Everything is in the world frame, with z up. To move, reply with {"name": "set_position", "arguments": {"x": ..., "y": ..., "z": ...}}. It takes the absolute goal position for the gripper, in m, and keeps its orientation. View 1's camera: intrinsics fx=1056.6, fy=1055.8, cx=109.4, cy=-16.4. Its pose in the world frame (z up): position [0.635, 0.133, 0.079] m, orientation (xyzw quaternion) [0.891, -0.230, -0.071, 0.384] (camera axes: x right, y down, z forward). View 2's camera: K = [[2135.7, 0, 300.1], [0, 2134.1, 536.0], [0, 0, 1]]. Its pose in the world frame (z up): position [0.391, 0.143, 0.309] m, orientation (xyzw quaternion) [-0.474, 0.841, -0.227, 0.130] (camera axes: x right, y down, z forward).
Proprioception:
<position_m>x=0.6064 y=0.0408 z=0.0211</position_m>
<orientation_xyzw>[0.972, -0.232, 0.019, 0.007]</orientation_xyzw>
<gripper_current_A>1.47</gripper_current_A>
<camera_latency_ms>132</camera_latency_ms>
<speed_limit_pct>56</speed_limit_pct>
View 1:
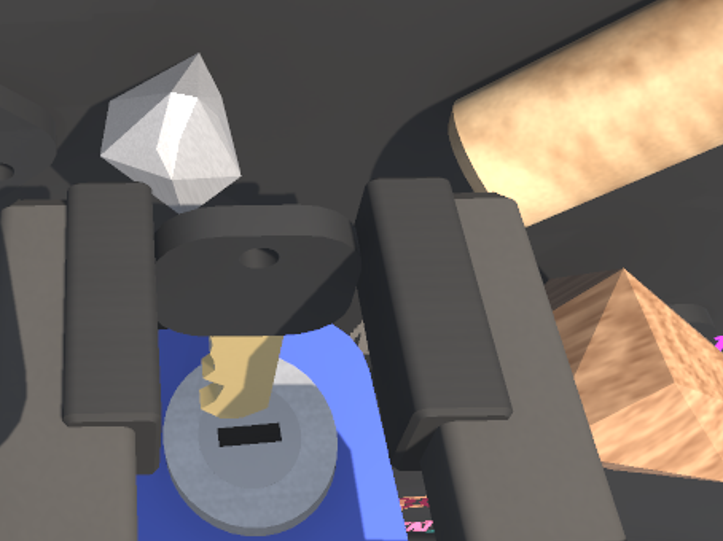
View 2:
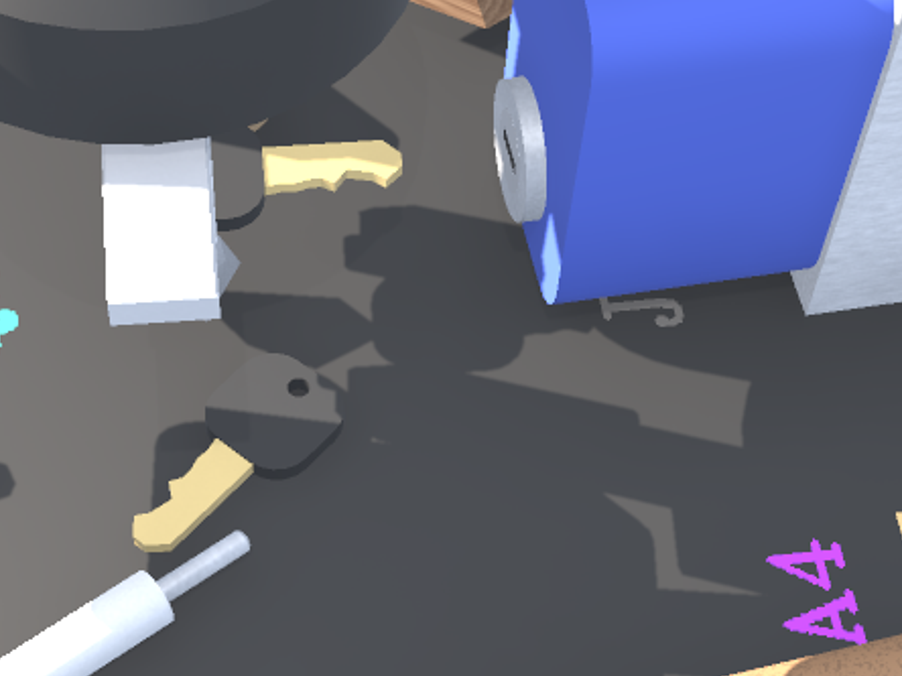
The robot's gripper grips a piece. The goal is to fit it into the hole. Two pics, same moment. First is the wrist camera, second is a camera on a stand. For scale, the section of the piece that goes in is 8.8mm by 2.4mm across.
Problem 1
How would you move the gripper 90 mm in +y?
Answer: {"name": "set_position", "arguments": {"x": 0.6064, "y": 0.1308, "z": 0.0211}}

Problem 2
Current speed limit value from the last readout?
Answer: 56%
